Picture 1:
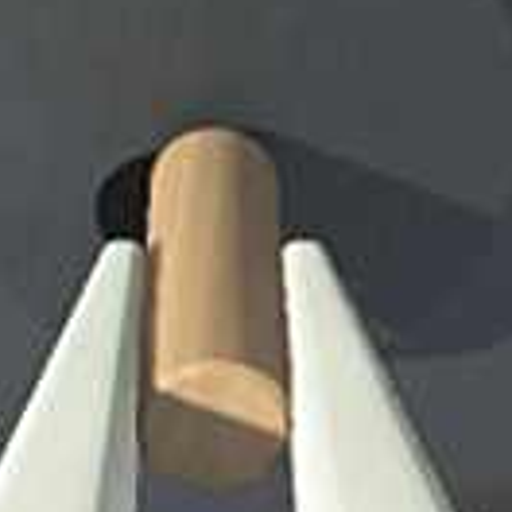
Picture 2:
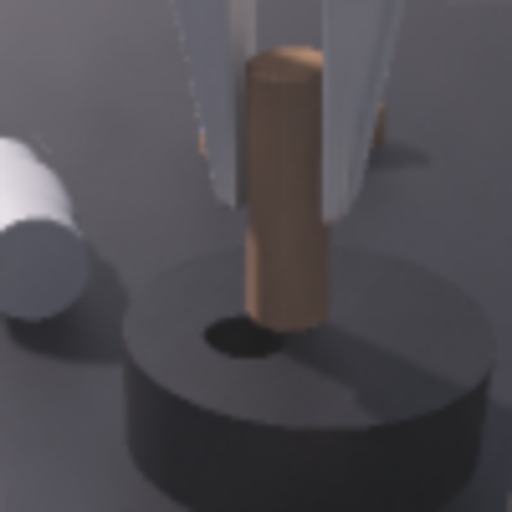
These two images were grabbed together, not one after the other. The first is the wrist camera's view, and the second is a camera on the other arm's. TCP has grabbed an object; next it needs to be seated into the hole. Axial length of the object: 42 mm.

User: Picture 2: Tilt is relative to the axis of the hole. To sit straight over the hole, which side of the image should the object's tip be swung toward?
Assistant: Left

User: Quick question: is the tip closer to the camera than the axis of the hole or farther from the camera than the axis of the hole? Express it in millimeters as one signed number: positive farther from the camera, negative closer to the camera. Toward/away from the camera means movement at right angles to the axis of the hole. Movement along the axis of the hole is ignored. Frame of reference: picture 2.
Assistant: 3.0

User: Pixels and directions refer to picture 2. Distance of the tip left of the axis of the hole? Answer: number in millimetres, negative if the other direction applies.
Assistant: -7.0

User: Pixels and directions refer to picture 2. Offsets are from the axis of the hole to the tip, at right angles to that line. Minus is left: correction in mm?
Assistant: -7.0 mm
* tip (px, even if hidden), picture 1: (214, 181)
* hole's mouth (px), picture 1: (159, 210)
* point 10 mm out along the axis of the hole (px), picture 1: (161, 257)
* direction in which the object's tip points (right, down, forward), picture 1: [0.00, -0.54, 0.84]
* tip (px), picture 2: (289, 315)
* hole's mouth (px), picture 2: (246, 336)
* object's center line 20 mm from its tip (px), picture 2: (289, 202)
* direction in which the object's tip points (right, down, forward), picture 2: [0.01, 0.81, 0.59]
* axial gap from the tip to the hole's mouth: 2.8 mm
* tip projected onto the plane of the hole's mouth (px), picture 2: (288, 329)
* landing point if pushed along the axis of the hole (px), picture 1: (213, 169)

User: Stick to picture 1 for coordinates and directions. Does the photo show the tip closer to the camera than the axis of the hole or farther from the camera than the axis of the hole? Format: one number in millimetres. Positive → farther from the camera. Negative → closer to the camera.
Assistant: -4.6

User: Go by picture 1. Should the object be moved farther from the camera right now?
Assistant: Yes
